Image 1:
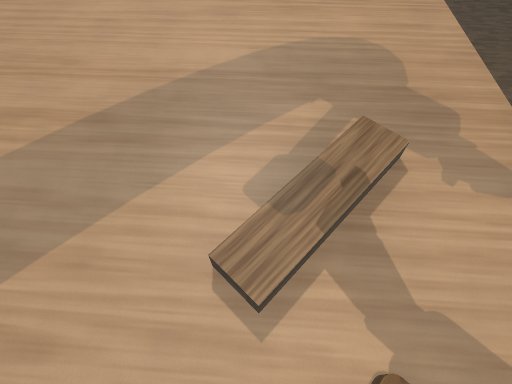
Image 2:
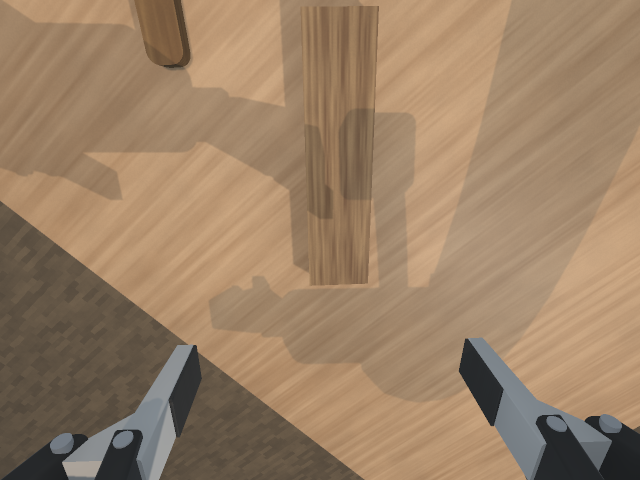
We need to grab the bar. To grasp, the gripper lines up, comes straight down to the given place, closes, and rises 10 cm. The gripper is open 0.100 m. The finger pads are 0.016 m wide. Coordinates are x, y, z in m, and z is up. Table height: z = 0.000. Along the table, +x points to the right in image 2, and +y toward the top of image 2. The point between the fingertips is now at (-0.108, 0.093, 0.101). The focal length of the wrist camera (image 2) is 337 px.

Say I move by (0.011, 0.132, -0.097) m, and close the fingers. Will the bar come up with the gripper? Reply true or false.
true

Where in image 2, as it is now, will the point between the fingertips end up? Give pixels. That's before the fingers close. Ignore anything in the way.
(342, 14)
